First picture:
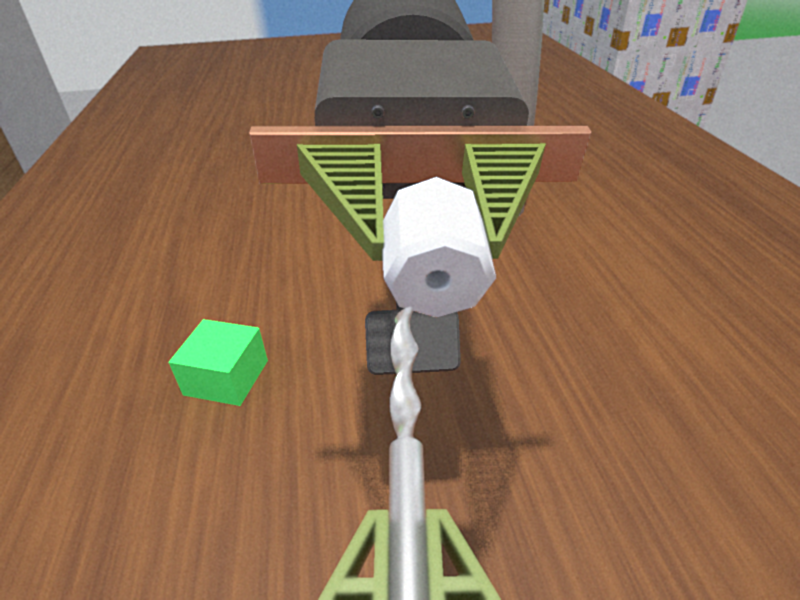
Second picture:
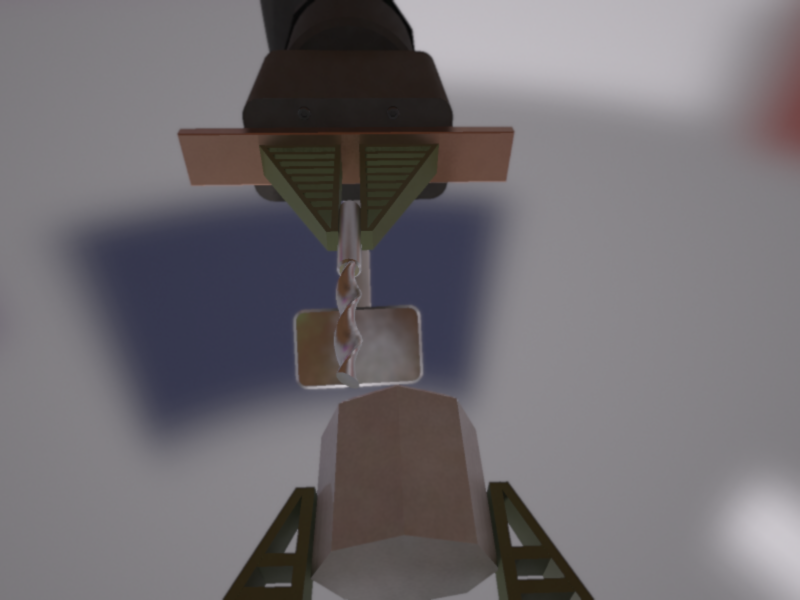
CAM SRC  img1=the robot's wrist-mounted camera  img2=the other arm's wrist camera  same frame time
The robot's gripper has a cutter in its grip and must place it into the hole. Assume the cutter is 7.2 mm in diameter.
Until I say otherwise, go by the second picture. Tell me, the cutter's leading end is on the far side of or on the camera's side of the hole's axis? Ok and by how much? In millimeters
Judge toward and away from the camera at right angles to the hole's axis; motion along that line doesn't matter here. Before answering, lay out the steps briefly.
The second picture: leading end at [348, 380], hole at [394, 426]
The first picture: leading end at [403, 315], hole at [438, 281]
Let g be the gap along the axis, d the offset away from the second picture's camera, and s the offset to the right in the second picture
s ≈ -10.3 mm
In the second picture it looks 10.7 mm out along the axis: 0.84 g - 0.54 d - 0.03 s = 10.7
In the first picture it looks 8.2 mm out along the axis: 0.67 g - 0.73 d + 0.08 s = 8.2
Solving: g = 10.8 mm, d = -2.5 mm
=> camera's side, 2.5 mm
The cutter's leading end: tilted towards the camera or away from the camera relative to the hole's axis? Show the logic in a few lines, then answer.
Leading end at [348, 380]
50 mm back along its center line: [349, 253]
If it were straight, that would be at [353, 246]
The difference has a component of 6.7 px away from the camera
At about 2.64 px/mm, that's 6.7 / 2.64 = 2.5 mm
Its rear end leans asin(2.5 / 50) = 3° that way, so its leading end points towards the camera
=> towards
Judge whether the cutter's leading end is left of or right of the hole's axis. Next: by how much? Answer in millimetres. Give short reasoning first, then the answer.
Leading end at [348, 380], hole at [394, 426]
Gap along the axis ≈ 11.0 mm
Pushed straight in, it lands at [346, 421]
Its miss has a component of 47.8 px left
Scale that way ≈ 4.63 px/mm
Offset = 47.8 / 4.63 = 10.3 mm
=> left, 10.3 mm
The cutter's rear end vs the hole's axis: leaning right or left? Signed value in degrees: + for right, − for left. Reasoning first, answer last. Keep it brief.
Leading end at [348, 380]
50 mm back along its center line: [349, 253]
If it were straight, that would be at [353, 246]
The difference has a component of 3.9 px left
At about 3.35 px/mm, that's 3.9 / 3.35 = 1.2 mm
Its rear end leans asin(1.2 / 50) = 1° that way, so its leading end points right
=> -1
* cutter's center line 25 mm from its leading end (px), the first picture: [405, 385]
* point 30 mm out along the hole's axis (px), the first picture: [448, 361]
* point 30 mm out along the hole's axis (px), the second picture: [390, 326]
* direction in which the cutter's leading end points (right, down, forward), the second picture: [0.07, 0.66, -0.75]
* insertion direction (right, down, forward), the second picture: [0.04, 0.69, -0.72]
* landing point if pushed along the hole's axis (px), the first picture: [402, 288]
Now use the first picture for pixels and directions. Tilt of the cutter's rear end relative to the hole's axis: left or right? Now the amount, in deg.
left, 1°
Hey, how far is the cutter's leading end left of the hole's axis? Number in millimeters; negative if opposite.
10.4
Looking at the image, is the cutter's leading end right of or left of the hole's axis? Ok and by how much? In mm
left, 10.4 mm
